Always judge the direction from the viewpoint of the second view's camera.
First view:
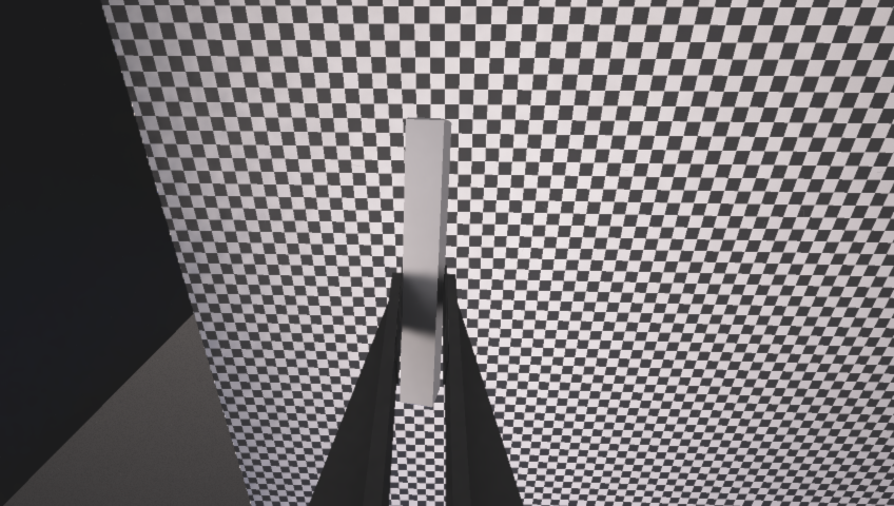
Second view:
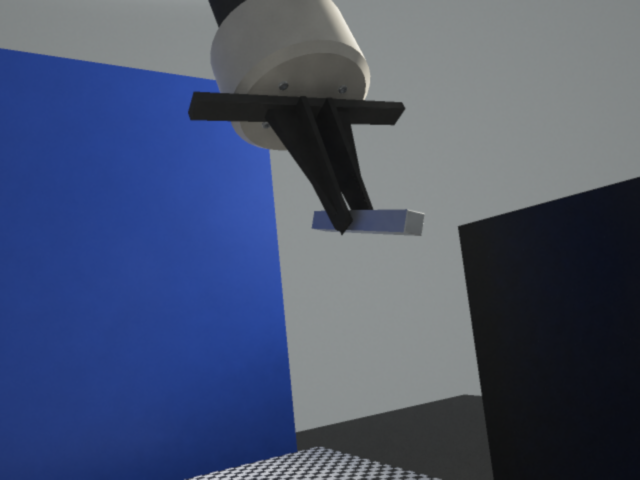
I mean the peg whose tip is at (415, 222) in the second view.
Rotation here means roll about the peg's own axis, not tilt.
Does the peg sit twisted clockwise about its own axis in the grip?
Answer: yes
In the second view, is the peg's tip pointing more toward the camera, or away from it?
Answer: toward
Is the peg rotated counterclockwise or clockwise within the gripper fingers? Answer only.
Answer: clockwise
